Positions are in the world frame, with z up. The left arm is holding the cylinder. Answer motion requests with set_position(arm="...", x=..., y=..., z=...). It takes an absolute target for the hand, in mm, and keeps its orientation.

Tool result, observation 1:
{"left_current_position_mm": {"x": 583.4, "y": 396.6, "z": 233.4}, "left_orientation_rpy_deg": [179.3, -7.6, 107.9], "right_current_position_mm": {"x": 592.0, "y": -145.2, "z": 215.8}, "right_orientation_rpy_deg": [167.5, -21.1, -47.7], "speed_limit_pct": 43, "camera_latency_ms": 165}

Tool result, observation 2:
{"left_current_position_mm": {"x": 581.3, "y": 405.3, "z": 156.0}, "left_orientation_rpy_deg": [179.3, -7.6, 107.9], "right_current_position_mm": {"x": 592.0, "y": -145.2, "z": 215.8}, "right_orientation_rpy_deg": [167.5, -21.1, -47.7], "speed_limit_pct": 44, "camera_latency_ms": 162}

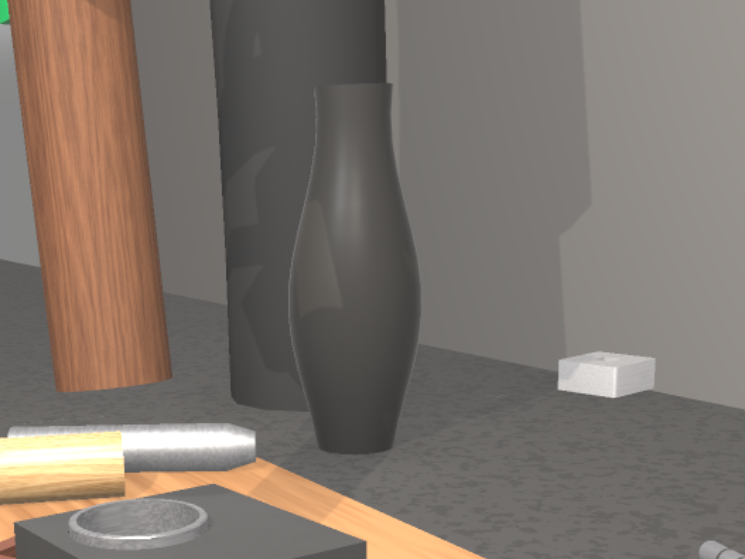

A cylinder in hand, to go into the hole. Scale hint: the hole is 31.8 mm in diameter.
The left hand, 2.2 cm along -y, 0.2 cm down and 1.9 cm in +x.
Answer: set_position(arm="left", x=600.3, y=383.3, z=154.0)
